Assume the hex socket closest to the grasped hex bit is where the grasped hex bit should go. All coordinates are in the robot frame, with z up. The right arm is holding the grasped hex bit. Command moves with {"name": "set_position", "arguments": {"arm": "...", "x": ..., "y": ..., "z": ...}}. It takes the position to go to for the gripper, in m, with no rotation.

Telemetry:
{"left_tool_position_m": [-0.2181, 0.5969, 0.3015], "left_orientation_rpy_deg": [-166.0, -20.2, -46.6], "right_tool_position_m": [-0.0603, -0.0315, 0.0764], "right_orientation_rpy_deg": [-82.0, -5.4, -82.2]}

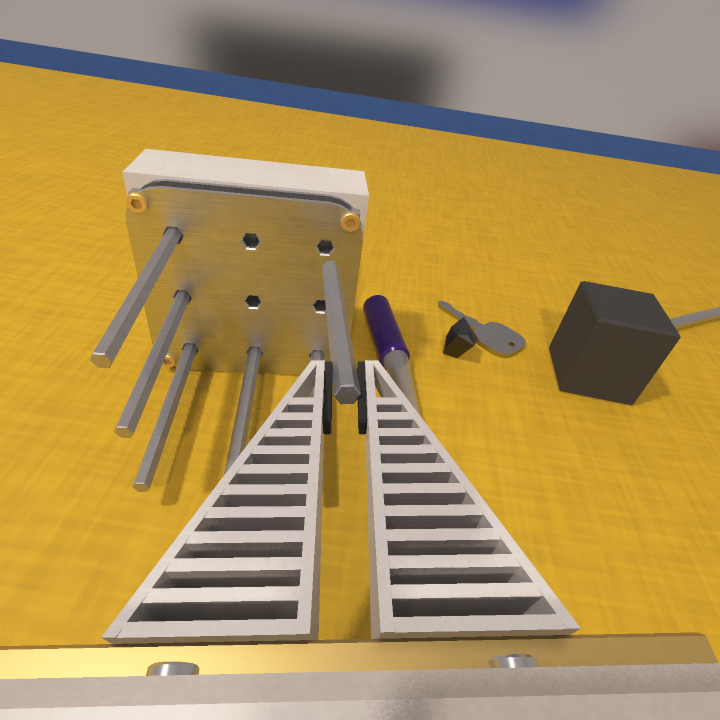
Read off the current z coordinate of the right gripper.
0.0764
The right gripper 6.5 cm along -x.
{"name": "set_position", "arguments": {"arm": "right", "x": -0.1253, "y": -0.0315, "z": 0.0764}}
